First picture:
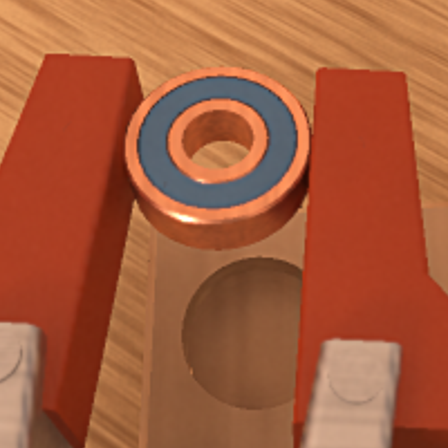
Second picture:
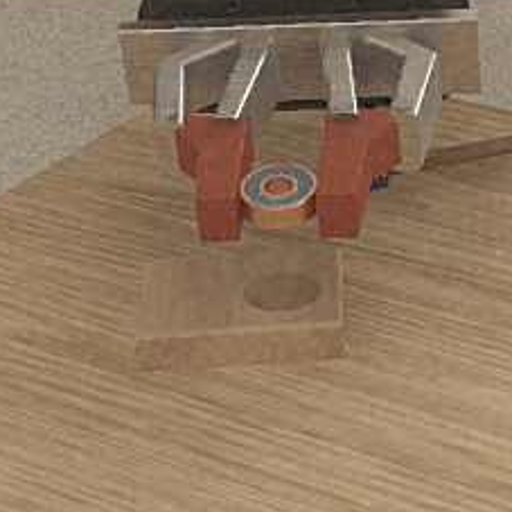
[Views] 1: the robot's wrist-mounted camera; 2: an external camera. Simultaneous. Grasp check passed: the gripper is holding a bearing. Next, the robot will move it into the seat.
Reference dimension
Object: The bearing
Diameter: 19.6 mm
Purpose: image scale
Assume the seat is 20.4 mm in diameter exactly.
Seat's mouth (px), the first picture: [258, 330]
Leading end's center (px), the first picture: [222, 169]
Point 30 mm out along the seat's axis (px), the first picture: [239, 262]
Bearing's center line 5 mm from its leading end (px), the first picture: [218, 144]
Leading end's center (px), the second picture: [281, 205]
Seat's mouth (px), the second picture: [282, 291]
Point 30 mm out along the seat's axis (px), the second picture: [273, 186]
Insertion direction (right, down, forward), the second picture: [0.04, 0.89, 0.45]
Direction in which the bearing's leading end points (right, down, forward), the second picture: [0.06, 0.82, 0.57]
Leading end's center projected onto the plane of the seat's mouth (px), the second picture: [289, 311]
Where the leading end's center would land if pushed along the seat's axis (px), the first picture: [244, 254]

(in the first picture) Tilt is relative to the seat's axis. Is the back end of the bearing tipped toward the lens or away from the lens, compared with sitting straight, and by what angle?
Away from the lens, 8°

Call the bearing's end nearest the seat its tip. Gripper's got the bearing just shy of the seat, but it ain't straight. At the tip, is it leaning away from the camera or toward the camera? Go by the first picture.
Toward

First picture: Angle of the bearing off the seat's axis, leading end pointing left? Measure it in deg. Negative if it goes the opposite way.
+3

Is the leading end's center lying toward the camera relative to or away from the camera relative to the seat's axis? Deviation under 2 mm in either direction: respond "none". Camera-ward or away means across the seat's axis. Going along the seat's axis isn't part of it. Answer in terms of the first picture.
Away

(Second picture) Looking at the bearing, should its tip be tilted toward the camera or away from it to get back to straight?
toward
